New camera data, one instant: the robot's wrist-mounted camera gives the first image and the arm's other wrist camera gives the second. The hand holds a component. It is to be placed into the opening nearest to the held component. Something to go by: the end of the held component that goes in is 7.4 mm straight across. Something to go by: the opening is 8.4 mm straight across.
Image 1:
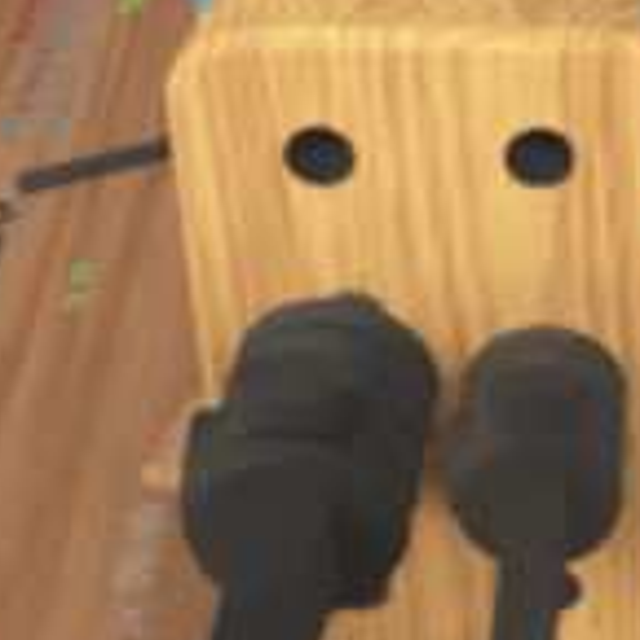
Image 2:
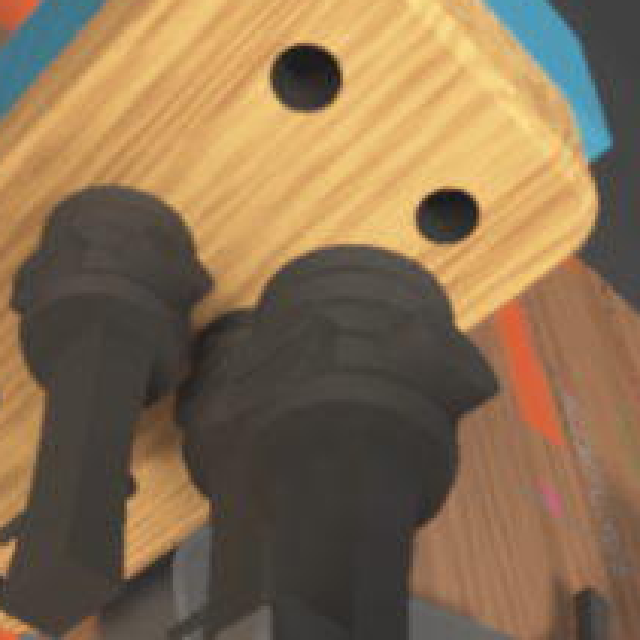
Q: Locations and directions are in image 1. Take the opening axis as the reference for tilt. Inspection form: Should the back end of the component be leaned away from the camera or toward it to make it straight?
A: The back end should be leaned 3° toward the camera.
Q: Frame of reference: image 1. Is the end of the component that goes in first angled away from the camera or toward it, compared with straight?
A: toward
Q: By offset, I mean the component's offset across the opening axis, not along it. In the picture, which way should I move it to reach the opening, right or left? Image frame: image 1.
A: left
